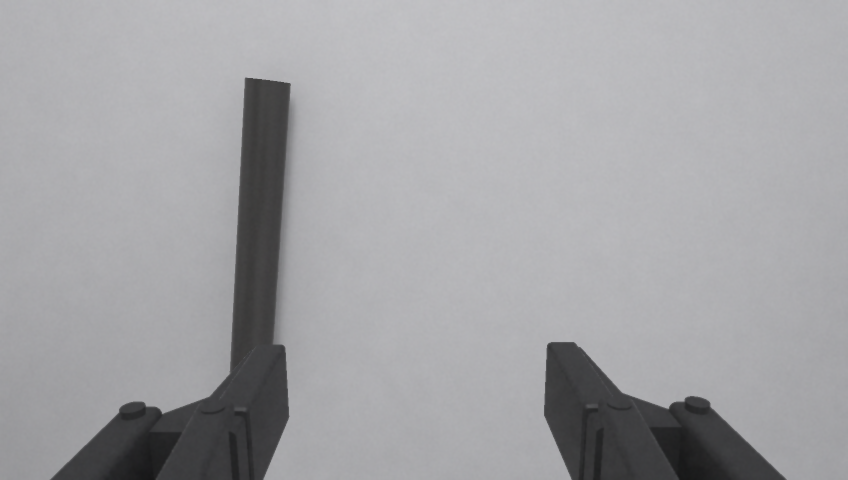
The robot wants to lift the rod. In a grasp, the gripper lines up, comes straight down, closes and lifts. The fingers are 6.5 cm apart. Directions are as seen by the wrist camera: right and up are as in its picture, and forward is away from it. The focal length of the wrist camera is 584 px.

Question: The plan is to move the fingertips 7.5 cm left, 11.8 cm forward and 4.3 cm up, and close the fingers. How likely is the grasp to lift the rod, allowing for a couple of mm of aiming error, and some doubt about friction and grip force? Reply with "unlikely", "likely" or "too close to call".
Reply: unlikely

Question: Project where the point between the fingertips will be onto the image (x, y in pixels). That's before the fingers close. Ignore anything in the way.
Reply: (255, 223)

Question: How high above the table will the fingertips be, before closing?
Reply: 1.7 cm
